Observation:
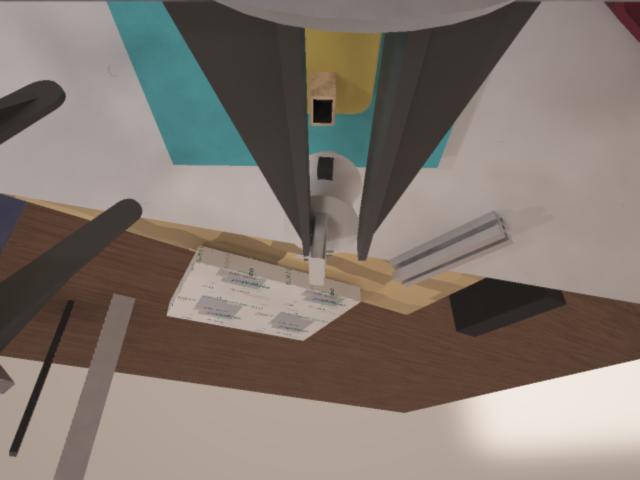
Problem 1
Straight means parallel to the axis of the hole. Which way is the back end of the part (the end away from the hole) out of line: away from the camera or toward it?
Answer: Toward it
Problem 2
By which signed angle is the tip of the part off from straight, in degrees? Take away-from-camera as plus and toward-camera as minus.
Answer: +5°
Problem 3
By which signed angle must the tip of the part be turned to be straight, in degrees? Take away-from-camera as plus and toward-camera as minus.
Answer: -5°
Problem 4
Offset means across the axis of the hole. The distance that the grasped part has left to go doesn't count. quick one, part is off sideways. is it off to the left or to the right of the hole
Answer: to the right
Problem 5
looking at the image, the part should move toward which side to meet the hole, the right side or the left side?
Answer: the left side
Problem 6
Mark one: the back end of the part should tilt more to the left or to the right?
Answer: right
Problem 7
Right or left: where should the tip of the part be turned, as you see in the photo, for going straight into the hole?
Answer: left
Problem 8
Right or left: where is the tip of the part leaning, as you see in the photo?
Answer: right
